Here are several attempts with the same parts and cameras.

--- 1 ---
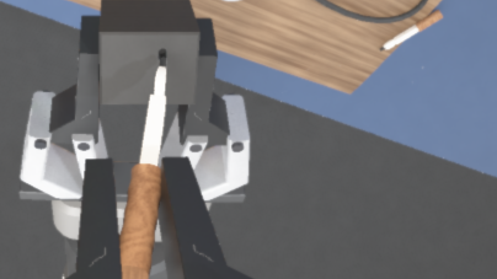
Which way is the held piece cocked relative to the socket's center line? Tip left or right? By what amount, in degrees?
10° right
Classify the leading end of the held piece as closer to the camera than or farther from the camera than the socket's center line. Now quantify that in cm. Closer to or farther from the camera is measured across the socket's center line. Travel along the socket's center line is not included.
0.00 cm
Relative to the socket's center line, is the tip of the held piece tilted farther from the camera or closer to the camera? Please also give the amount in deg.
12° closer
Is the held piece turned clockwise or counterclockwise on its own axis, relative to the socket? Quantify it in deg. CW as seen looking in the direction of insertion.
1° clockwise
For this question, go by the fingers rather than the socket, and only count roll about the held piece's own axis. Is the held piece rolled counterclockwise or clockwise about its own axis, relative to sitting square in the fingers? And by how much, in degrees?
2° counterclockwise
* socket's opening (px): (162, 55)

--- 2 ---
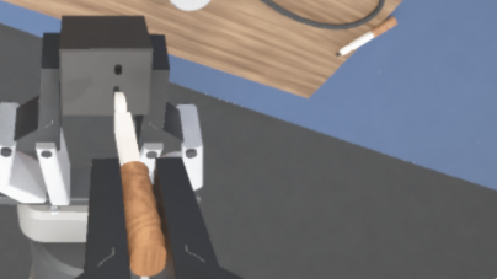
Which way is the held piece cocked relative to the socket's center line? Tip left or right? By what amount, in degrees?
2° left
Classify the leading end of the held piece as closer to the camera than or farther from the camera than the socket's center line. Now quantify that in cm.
0.03 cm closer
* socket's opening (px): (118, 69)

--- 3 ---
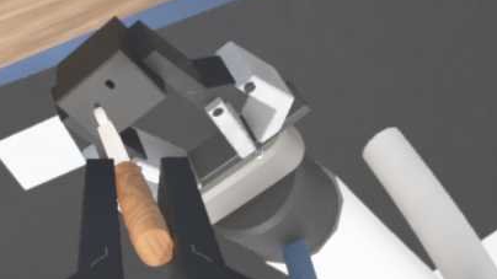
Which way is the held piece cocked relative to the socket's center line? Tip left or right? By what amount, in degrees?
8° left
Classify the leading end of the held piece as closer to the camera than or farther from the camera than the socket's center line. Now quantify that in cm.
0.34 cm closer
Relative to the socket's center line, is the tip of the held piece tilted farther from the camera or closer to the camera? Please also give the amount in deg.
8° farther
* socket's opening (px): (110, 84)
